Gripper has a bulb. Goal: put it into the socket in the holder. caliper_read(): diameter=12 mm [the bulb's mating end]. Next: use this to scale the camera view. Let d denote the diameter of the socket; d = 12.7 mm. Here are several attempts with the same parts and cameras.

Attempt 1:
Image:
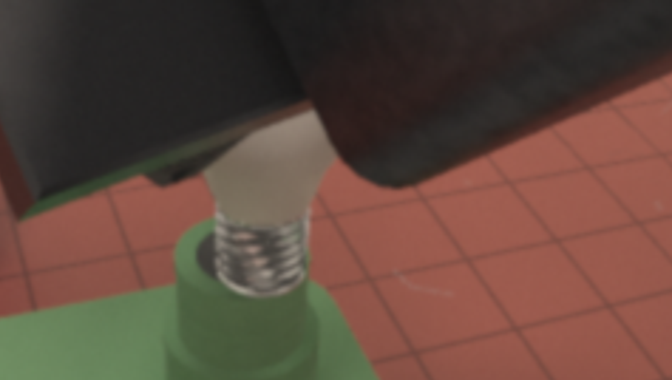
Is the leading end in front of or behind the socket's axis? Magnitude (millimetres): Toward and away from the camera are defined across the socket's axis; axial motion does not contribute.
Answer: In front, 3.7 mm

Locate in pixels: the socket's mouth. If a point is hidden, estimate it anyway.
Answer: (242, 254)

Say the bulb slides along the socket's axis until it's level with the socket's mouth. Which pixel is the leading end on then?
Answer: (261, 272)

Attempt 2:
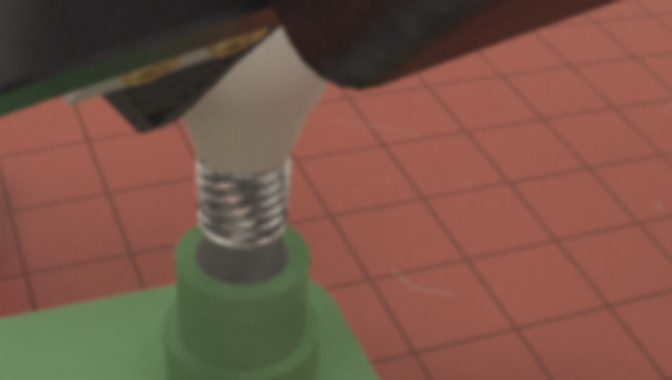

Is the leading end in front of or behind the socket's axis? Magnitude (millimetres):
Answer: 0.0 mm

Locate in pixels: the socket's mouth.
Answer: (242, 254)

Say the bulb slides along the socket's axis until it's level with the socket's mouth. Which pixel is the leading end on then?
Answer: (242, 254)

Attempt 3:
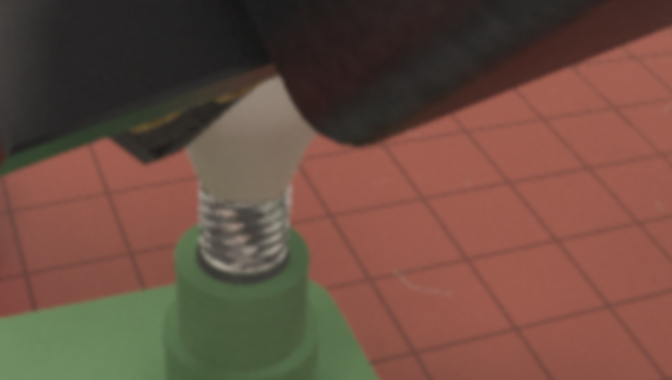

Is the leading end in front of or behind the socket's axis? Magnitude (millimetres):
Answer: Behind, 0.1 mm

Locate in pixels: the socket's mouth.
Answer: (242, 254)

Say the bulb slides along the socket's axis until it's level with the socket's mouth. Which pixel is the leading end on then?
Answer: (244, 253)

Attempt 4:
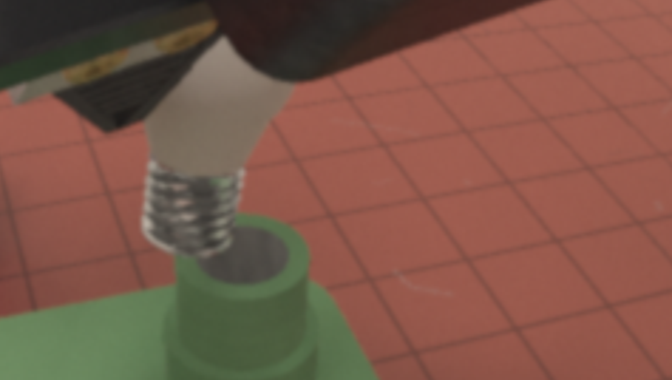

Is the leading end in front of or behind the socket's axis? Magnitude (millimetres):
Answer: In front, 4.4 mm

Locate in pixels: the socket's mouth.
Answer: (242, 254)

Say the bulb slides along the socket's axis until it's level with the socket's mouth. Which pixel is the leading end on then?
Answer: (188, 276)

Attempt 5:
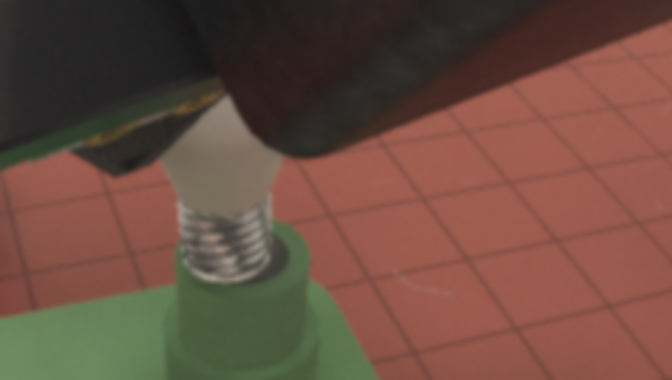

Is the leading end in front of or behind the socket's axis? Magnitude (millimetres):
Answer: In front, 1.3 mm

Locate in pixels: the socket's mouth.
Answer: (242, 254)

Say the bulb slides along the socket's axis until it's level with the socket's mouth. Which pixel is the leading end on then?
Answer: (226, 260)

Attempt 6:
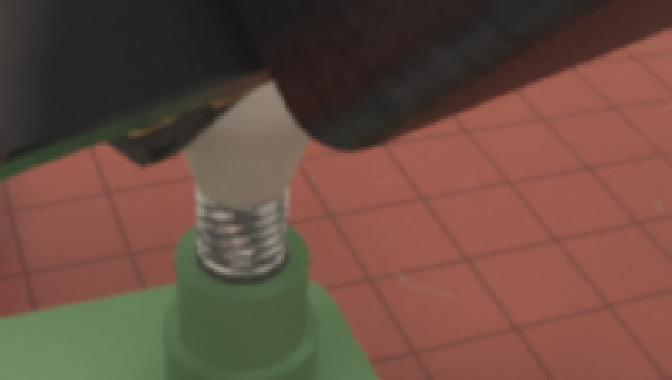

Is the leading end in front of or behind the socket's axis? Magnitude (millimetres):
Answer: Behind, 0.2 mm

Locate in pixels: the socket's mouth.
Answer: (242, 254)

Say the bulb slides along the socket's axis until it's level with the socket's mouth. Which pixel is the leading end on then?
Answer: (241, 253)

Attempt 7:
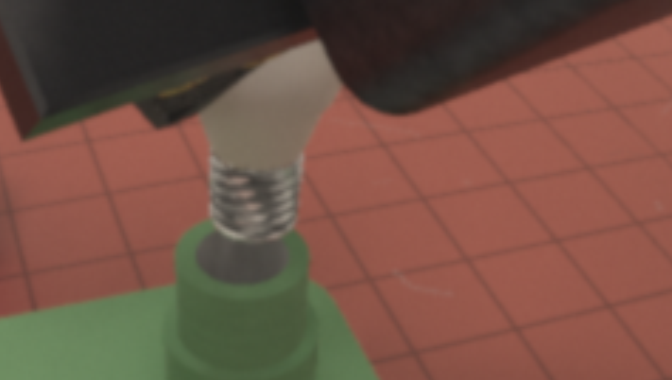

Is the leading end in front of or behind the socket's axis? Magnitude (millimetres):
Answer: Behind, 1.3 mm

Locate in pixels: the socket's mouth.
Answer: (242, 254)

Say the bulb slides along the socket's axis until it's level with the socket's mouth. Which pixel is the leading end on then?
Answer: (252, 248)

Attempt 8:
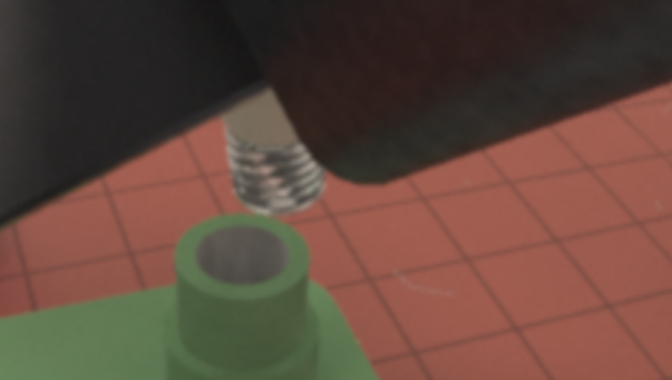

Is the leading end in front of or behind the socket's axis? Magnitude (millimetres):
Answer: In front, 2.5 mm

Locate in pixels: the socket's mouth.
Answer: (242, 254)

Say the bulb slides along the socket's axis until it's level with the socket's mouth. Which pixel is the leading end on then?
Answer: (276, 266)
